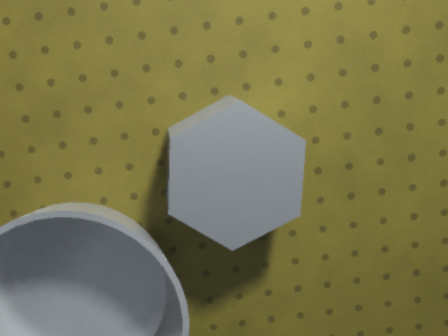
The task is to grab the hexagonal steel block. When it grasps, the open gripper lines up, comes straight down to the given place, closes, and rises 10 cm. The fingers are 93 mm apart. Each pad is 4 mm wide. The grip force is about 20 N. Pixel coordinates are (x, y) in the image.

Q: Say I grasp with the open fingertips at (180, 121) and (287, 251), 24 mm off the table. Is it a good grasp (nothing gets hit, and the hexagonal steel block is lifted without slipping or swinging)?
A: Yes.
